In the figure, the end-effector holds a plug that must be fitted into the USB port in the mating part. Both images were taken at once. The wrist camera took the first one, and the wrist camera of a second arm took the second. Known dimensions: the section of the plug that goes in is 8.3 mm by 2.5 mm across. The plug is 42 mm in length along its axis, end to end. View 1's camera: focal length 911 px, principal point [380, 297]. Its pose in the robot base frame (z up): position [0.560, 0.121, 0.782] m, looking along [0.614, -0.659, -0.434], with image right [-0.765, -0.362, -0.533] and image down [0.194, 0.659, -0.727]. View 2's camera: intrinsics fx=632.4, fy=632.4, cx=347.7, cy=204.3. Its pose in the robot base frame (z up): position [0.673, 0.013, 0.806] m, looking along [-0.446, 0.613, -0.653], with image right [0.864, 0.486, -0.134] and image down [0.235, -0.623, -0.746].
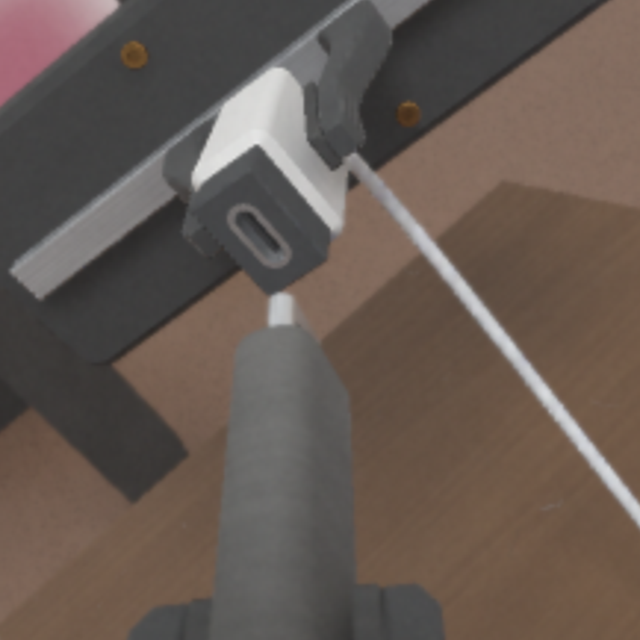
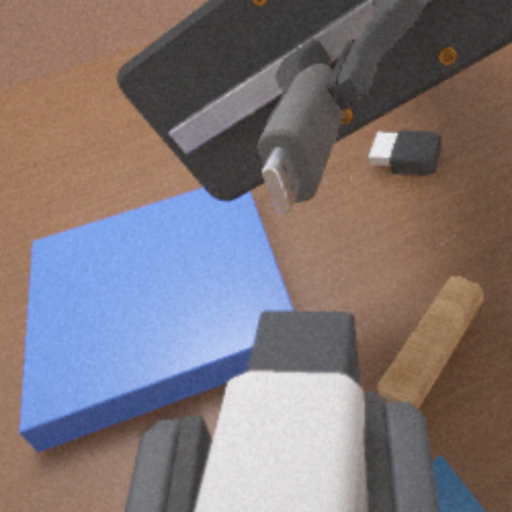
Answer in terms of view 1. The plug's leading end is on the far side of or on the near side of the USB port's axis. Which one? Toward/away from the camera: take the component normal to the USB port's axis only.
near side
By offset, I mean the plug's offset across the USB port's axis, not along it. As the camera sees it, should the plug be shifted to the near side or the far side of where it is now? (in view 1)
the far side
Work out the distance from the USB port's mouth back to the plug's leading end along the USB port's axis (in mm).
28.7 mm
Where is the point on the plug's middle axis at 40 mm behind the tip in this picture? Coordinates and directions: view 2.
[322, 92]
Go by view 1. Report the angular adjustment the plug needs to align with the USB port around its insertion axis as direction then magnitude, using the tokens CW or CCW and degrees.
CCW 14.6
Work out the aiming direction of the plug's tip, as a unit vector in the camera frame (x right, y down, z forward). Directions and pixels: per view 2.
[-0.14, 0.52, -0.84]
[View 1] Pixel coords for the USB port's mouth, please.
[259, 236]
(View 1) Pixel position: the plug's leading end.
[295, 321]
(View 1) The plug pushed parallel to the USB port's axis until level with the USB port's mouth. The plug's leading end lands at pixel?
[315, 196]
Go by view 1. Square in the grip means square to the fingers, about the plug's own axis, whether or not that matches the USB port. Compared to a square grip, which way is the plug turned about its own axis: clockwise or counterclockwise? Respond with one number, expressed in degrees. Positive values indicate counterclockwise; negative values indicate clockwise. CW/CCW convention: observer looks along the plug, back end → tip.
17.0
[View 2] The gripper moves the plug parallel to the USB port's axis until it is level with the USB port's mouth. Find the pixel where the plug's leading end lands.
[236, 349]
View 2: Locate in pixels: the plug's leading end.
[276, 191]
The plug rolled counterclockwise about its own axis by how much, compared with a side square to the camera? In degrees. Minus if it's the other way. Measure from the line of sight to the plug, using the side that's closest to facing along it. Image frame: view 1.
25.6
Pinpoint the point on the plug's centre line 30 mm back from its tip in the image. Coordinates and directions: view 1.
[288, 602]
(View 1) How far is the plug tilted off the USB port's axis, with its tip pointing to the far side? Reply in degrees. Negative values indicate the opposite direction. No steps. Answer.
-8.6
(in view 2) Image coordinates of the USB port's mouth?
[314, 353]
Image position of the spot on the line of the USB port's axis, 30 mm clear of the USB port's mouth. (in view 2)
[338, 187]
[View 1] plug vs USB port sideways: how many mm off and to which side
5.7 mm, right
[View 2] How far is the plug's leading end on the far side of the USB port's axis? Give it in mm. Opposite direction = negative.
2.1
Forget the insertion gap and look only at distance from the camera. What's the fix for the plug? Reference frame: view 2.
Move it toward the camera.
